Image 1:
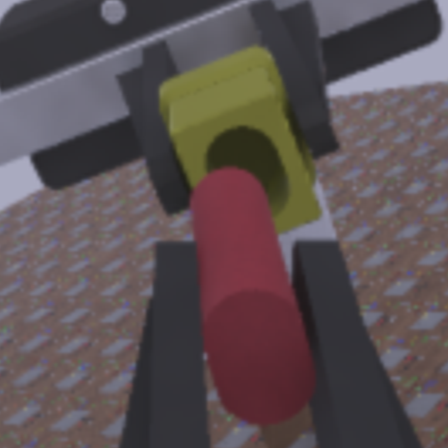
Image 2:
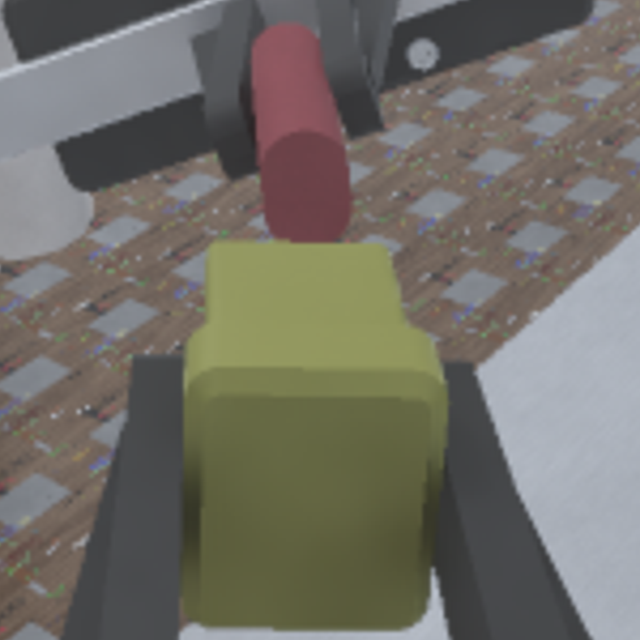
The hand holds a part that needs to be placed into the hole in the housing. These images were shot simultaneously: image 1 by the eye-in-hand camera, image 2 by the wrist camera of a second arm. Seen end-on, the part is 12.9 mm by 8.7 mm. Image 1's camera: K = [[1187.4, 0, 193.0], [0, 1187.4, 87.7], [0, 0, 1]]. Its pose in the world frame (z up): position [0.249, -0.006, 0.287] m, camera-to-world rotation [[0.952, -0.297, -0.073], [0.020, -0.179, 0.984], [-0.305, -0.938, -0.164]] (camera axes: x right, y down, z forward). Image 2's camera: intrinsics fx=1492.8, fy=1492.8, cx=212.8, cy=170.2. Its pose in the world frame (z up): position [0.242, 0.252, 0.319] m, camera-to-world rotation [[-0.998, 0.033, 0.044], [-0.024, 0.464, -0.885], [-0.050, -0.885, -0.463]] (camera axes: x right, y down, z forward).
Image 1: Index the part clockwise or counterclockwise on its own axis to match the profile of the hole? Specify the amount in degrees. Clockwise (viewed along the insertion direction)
6° counterclockwise
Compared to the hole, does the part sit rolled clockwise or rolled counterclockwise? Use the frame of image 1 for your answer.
clockwise
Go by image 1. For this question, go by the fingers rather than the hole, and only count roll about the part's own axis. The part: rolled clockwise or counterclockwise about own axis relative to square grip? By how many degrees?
15° counterclockwise
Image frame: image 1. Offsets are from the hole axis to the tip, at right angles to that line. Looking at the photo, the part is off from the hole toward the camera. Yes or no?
Yes
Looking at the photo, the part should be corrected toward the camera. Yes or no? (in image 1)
No
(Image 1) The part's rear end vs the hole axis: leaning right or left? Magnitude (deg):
0°
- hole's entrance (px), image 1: (247, 175)
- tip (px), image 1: (233, 221)
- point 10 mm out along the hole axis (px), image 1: (253, 200)
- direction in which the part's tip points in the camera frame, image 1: [-0.03, -0.24, 0.97]
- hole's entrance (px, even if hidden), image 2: (293, 342)
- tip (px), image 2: (306, 191)
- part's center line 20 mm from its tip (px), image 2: (295, 116)
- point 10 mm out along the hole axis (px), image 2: (287, 286)
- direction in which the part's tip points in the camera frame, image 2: [0.00, 0.40, -0.92]
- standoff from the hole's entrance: 24 mm
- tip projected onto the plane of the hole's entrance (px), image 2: (323, 308)
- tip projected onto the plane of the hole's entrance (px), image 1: (222, 159)
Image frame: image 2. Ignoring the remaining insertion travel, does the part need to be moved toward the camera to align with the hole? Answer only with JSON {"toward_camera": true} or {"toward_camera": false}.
{"toward_camera": false}
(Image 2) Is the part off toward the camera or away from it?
toward
